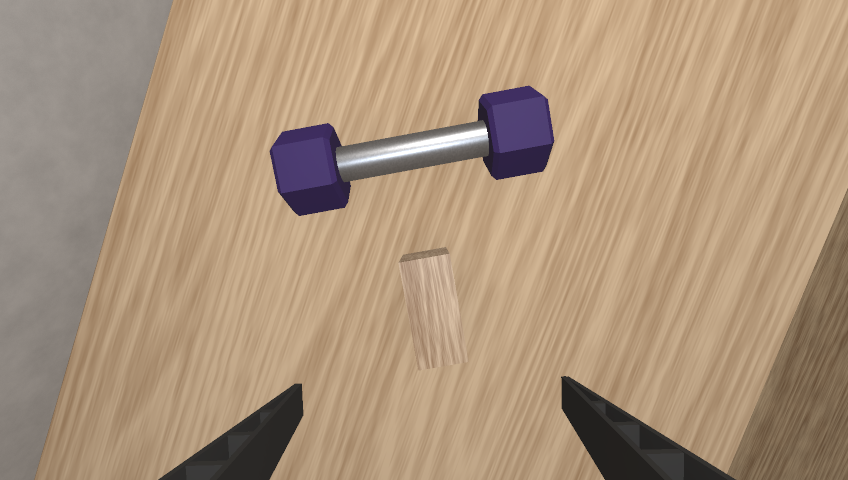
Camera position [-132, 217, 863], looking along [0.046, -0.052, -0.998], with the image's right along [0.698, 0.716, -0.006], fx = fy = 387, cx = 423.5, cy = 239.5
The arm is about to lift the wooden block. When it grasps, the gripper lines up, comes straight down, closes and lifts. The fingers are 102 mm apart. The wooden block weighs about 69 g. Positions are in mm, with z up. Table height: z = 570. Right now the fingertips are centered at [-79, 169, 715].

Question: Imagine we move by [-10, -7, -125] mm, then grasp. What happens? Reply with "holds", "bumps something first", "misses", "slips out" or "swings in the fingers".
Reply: holds
